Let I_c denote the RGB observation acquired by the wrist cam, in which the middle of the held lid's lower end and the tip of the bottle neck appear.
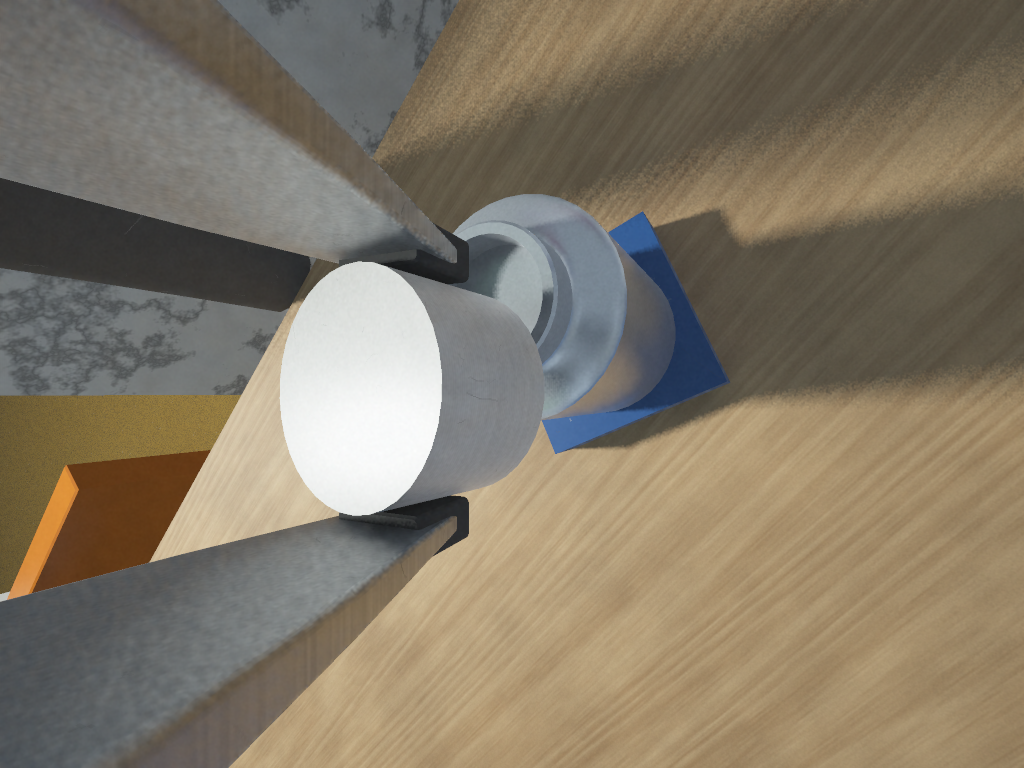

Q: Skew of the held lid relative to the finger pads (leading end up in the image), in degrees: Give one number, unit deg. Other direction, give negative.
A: -1

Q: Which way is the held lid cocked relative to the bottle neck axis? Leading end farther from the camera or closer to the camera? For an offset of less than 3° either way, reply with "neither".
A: Closer

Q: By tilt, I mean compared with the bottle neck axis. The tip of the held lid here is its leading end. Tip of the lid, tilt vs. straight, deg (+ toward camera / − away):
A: 7°

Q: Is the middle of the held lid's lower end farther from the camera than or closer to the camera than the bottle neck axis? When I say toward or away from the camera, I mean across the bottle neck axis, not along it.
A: Closer

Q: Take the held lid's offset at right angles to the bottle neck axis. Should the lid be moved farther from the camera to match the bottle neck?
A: Yes

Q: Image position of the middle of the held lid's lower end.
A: (461, 391)

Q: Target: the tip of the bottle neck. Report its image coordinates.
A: (483, 298)

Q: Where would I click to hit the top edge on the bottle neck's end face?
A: (496, 222)

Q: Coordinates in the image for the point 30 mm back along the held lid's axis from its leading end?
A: (350, 388)

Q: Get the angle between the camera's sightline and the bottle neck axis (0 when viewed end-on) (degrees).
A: 32°

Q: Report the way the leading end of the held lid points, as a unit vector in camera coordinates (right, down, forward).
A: [0.56, 0.02, 0.83]

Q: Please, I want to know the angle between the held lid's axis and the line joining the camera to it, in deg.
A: 41°

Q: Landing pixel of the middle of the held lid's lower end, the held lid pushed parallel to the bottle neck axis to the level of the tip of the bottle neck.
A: (488, 391)

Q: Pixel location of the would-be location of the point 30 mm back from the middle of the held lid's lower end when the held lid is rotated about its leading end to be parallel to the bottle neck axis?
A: (366, 390)
